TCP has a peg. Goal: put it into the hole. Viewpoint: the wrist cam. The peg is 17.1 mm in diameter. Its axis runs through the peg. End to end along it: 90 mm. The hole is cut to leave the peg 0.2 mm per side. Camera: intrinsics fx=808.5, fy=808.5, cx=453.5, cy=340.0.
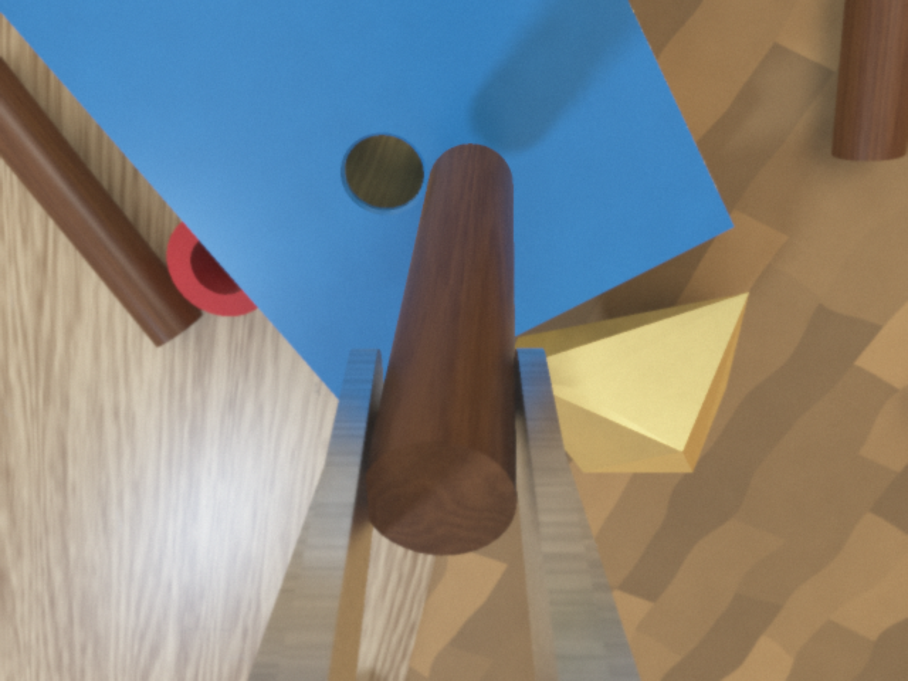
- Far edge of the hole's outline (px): (381, 211)
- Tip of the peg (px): (470, 184)
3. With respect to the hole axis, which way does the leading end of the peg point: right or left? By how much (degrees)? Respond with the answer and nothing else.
Right, 3 degrees
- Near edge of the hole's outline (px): (386, 136)
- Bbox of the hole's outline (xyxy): [344, 136, 423, 211]
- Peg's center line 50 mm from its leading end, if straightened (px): (473, 313)
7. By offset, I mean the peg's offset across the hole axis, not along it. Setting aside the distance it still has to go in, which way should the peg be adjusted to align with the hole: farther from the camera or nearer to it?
Farther
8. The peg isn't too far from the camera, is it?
No, it isn't.
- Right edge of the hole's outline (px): (423, 179)
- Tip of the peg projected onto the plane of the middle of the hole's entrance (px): (470, 159)
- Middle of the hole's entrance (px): (384, 175)
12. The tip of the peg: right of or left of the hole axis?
Right
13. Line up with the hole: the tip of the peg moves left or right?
Left
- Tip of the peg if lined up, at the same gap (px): (378, 200)
